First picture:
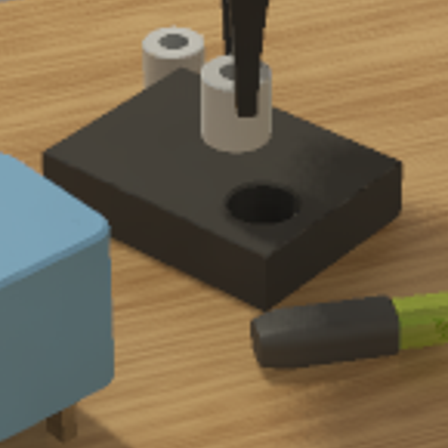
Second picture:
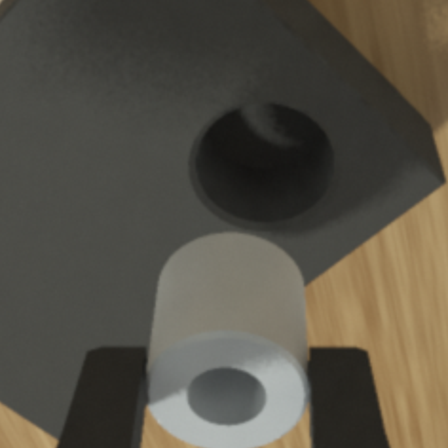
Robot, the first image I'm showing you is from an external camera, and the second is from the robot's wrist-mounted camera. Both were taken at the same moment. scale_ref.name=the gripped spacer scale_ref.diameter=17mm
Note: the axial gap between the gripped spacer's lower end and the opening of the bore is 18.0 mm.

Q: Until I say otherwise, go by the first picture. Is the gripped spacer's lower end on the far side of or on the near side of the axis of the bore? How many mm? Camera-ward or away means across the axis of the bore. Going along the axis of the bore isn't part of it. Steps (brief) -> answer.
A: The first picture: leading end at (236, 133), bore at (262, 202)
The second picture: leading end at (231, 293), bore at (265, 168)
Let g be the gap along the axis, d the offset away from the first picture's camera, and s the offset to the right in the first picture
s ≈ -6.6 mm
In the first picture it looks 16.7 mm out along the axis: 0.83 g + 0.55 d = 16.7
In the second picture it looks -3.9 mm across the axis (right is positive): -0.99 d + 0.12 s = -3.9
Solving: g = 18.0 mm, d = 3.1 mm
So: Far side, 3.1 mm
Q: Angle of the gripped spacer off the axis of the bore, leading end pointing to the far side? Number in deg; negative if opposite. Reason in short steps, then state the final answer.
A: If it were straight, the gripped spacer would be seen about 58° from end-on
It's seen about 58° from end-on
Its rear end leans 58 - 58 = 0°
So: 0
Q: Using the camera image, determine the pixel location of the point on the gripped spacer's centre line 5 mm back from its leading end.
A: (236, 116)
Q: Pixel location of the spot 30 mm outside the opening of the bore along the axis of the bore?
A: (263, 98)
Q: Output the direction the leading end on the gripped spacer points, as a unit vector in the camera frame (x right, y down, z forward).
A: [0.01, 0.77, 0.64]
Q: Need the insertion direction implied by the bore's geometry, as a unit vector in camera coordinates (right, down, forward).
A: [0.01, 0.77, 0.64]
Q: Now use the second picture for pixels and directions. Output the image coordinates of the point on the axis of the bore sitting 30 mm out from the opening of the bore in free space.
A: (264, 316)
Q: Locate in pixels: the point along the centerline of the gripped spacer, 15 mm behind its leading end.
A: (227, 381)
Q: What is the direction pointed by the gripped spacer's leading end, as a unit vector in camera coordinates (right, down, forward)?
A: [0.00, -0.70, 0.72]
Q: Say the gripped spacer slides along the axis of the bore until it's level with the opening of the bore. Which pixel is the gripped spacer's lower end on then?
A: (235, 209)
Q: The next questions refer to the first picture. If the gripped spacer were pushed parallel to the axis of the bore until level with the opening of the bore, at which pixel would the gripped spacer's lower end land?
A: (236, 195)
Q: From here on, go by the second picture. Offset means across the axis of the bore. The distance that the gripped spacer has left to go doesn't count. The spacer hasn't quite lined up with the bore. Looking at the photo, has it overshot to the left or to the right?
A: It has overshot to the left.
